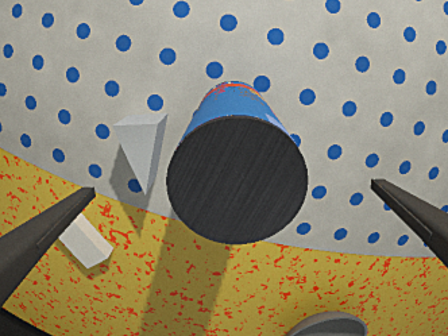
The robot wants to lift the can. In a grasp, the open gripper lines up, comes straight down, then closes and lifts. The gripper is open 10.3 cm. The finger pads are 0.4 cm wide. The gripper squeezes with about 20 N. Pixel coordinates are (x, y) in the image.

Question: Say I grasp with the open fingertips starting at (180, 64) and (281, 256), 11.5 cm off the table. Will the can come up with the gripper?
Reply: Yes.
